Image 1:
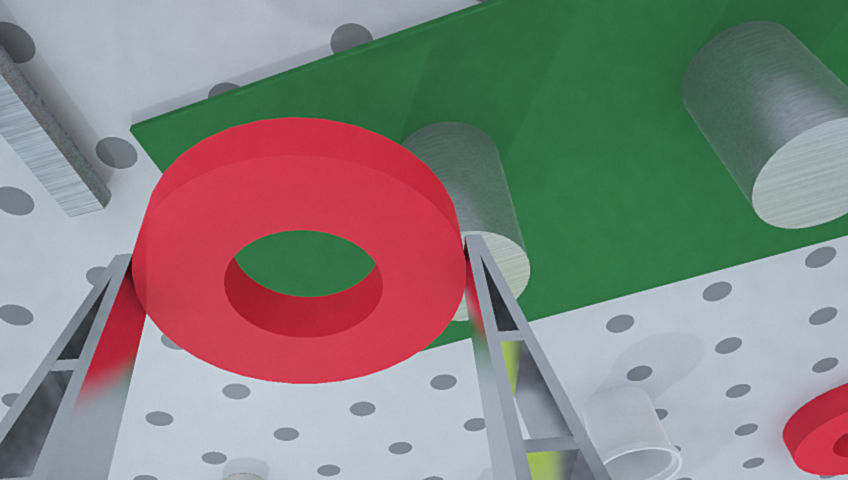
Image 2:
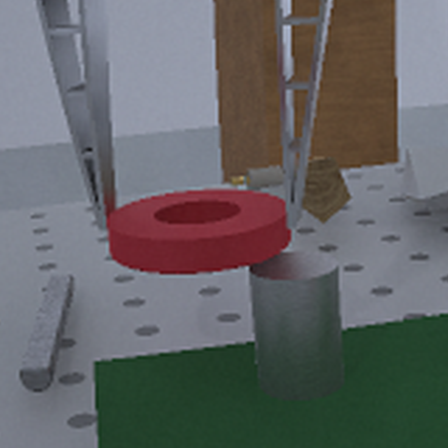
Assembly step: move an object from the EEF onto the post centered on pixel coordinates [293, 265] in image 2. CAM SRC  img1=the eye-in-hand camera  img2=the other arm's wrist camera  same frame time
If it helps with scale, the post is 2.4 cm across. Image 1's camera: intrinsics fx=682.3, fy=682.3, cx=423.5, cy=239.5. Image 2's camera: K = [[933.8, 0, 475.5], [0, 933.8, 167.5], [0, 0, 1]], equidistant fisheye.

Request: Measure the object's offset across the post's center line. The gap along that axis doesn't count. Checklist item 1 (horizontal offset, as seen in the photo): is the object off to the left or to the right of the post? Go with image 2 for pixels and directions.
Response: Left
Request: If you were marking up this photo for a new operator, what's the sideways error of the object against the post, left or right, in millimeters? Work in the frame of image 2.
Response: Left, 25.1 mm
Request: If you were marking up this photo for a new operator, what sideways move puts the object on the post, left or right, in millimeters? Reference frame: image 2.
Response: Right, 25.1 mm
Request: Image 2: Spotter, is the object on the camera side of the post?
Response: No
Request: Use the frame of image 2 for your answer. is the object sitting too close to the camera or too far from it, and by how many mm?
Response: too far from the camera, 17.3 mm
